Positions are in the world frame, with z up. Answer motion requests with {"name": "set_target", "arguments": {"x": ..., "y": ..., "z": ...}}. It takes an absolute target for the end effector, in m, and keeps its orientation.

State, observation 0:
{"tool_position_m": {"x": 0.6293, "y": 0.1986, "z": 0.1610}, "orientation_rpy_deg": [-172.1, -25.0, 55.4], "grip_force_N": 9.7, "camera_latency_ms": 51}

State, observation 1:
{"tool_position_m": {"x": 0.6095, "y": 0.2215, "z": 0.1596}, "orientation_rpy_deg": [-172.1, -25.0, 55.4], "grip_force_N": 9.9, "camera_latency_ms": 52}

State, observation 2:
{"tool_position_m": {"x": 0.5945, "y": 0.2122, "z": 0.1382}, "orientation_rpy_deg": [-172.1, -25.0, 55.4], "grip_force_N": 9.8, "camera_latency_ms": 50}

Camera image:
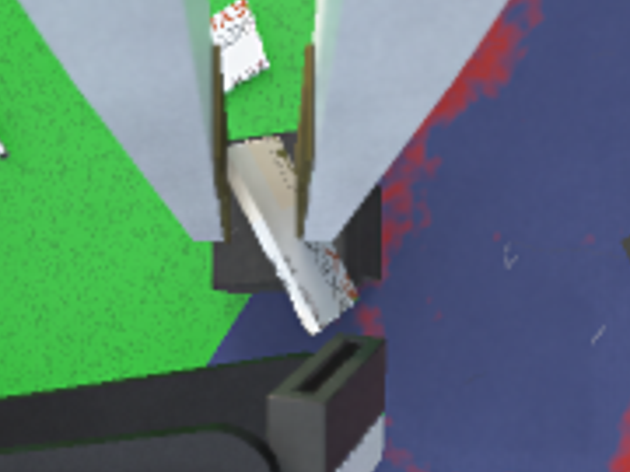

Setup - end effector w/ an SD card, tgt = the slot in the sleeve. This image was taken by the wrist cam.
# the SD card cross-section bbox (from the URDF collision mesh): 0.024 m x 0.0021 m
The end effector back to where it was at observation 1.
{"name": "set_target", "arguments": {"x": 0.6095, "y": 0.2215, "z": 0.1596}}
